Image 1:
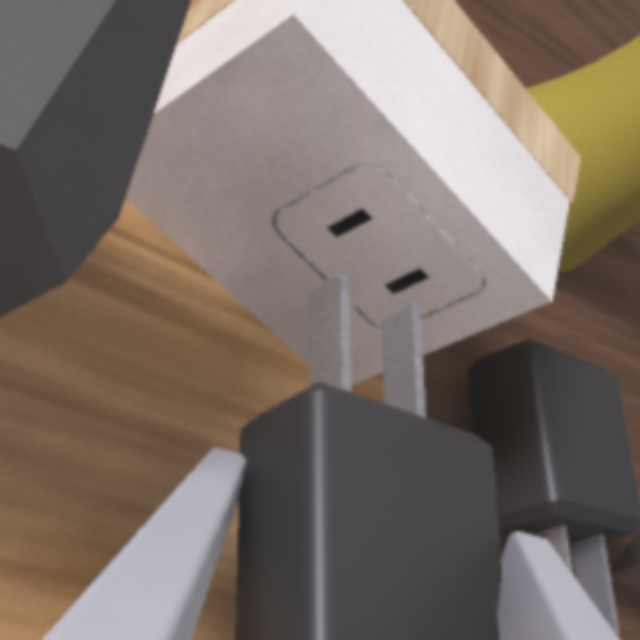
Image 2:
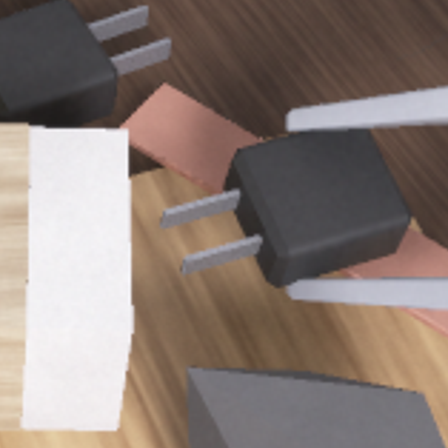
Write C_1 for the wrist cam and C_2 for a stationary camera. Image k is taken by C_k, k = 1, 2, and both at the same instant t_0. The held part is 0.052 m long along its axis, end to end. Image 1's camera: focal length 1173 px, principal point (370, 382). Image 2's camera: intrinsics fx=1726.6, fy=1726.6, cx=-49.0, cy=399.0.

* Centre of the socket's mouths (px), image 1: (378, 252)
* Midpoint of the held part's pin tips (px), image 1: (365, 297)
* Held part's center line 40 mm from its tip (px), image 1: (373, 585)
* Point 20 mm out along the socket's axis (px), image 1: (345, 354)
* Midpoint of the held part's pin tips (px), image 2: (172, 243)
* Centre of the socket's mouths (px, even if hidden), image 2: (123, 242)
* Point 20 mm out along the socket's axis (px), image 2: (211, 244)
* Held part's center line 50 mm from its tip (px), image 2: (372, 185)
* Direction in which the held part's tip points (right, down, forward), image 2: [-0.95, 0.28, -0.15]
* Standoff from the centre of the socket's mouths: 10.9 mm
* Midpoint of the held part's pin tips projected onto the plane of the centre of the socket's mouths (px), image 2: (124, 241)
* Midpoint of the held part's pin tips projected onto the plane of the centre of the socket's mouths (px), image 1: (382, 243)
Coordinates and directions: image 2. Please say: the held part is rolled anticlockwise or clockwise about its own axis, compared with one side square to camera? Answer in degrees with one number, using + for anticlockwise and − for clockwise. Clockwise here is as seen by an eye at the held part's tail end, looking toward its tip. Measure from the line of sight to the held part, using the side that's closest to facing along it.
-27
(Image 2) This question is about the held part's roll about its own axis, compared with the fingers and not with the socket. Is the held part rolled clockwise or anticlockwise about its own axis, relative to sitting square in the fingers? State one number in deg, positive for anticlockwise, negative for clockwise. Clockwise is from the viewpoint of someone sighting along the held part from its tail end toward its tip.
-31
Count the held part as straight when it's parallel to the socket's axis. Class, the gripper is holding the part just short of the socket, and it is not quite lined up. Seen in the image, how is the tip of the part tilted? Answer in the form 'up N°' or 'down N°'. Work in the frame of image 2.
down 17°
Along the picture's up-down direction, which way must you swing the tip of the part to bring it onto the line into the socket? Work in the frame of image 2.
Upward
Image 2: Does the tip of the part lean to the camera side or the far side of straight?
It leans to the camera side, by 12°.
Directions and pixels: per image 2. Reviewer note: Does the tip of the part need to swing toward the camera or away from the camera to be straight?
The tip needs to swing 12° away from the camera.
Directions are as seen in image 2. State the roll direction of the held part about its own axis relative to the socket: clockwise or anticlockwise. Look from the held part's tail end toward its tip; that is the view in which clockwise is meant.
Anticlockwise
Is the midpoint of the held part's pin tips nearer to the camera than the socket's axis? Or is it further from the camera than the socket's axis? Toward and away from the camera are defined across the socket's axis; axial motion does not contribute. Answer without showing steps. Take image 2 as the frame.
Nearer
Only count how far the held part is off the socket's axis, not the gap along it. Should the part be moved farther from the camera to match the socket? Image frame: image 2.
Yes
